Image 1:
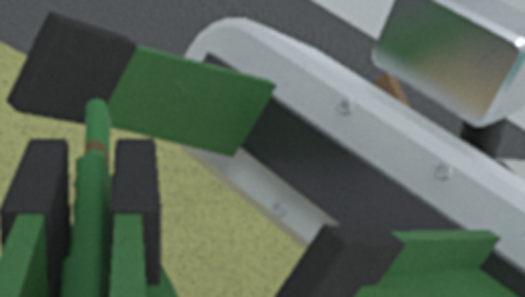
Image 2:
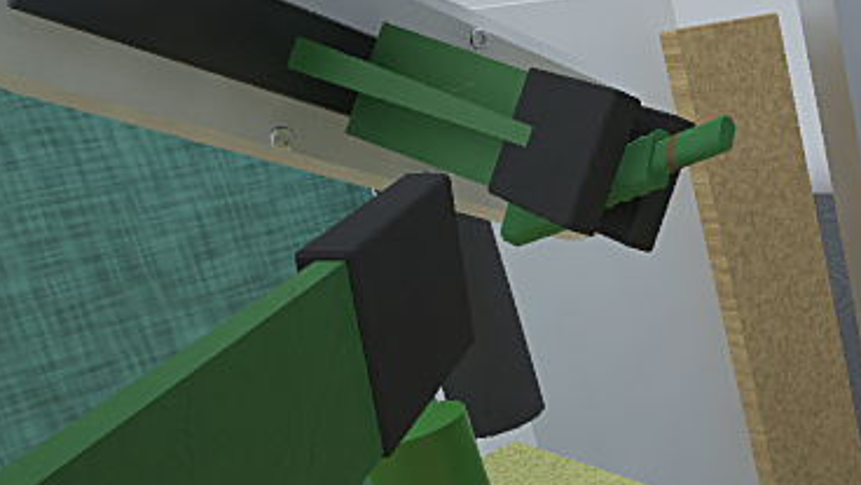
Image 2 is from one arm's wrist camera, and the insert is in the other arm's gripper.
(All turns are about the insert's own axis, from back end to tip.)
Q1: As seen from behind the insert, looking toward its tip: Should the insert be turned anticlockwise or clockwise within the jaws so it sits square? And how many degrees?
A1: clockwise, 12.5 degrees
